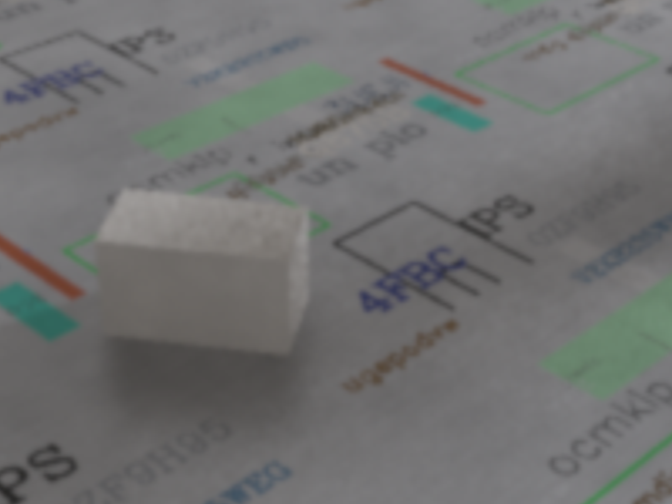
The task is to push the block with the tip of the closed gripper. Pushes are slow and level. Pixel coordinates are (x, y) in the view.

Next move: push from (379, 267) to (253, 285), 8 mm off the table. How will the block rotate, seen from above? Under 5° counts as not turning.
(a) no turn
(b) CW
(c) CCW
a

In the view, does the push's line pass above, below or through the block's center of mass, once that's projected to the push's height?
Through it
